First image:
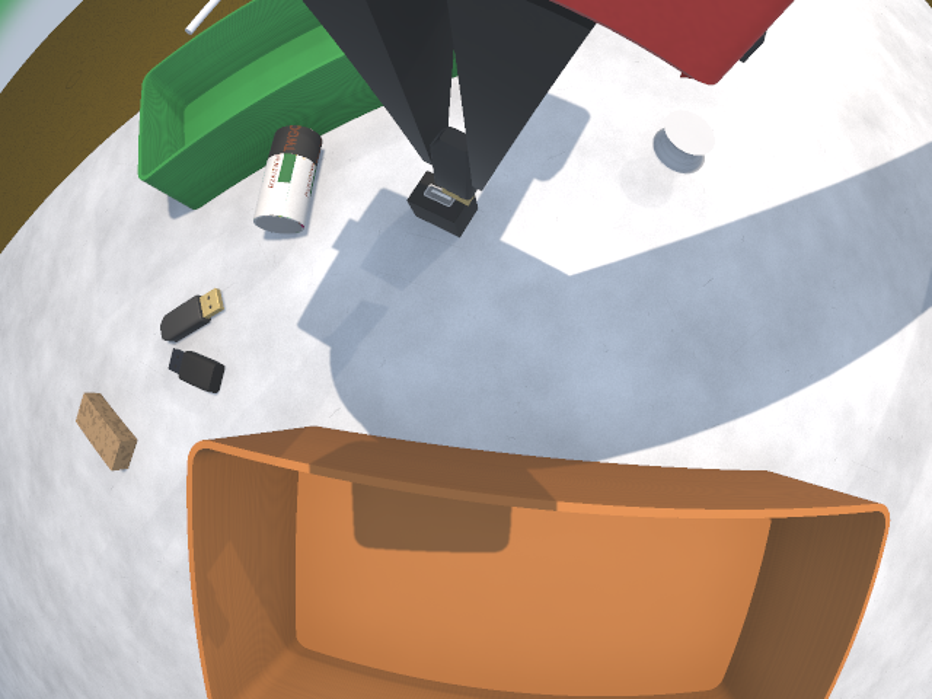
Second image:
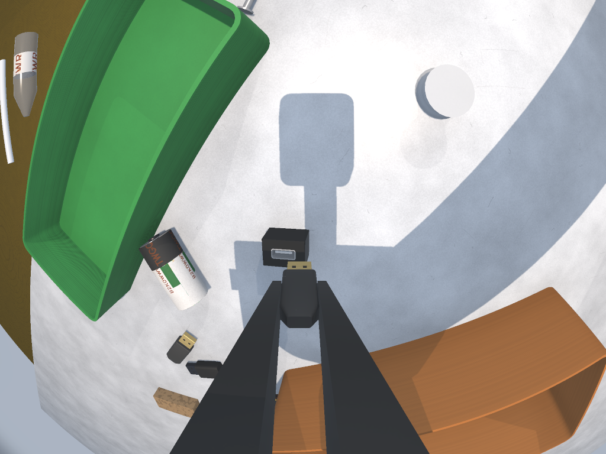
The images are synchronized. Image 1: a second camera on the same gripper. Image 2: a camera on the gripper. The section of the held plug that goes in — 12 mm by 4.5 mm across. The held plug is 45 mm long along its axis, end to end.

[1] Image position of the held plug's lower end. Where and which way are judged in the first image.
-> [457, 194]
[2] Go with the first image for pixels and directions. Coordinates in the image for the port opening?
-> [439, 195]
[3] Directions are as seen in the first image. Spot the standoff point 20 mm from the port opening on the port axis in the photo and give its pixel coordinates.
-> [430, 172]
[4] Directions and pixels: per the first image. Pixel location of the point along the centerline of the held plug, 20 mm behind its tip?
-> [457, 173]
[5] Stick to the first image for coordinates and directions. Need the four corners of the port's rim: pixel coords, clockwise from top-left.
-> [430, 185], [455, 196], [449, 205], [424, 194]
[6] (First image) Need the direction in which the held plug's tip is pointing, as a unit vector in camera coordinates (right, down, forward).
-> [0.00, 0.00, 1.00]
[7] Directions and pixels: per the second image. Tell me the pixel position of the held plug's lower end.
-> [299, 265]
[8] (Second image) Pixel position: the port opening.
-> [283, 254]
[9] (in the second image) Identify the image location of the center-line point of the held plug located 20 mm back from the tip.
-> [299, 286]
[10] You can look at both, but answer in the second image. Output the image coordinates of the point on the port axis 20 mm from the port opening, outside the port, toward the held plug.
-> [274, 272]
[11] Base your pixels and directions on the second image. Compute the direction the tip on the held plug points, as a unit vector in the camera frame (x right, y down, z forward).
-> [0.00, -0.37, 0.93]
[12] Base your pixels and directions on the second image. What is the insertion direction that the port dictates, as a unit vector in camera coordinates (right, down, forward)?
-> [0.16, -0.37, 0.92]
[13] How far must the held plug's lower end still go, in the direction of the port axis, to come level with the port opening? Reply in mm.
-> 10.5 mm
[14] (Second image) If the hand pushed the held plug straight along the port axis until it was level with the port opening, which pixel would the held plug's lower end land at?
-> [302, 255]
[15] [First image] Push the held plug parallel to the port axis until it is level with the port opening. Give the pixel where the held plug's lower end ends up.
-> [461, 205]
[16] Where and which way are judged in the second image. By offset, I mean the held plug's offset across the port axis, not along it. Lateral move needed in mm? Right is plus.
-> -10.0 mm
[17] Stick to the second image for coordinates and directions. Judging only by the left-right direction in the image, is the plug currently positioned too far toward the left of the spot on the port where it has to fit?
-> No
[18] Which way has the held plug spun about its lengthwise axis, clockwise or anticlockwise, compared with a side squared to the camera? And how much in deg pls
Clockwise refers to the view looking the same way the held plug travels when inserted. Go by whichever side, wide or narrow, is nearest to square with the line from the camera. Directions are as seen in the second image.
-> 0°
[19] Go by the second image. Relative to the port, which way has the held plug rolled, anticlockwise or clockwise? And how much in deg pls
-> 0°
